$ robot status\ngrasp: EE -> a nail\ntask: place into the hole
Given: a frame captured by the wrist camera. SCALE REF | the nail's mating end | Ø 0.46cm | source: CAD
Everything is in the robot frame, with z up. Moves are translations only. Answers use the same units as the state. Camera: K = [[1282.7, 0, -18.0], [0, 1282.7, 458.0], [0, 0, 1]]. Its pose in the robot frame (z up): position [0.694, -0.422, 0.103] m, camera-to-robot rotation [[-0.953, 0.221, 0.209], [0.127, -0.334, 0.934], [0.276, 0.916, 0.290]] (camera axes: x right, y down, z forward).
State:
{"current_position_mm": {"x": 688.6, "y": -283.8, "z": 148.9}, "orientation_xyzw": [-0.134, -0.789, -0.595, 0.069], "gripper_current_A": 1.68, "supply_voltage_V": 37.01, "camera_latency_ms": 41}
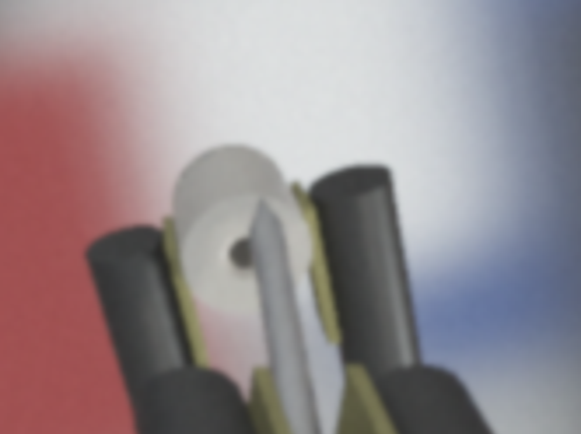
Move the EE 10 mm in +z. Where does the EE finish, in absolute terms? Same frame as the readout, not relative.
{"x": 688.6, "y": -283.8, "z": 158.9}
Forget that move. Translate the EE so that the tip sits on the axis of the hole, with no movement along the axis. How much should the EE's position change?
{"x": 3.3, "y": 2.1, "z": 9.9}
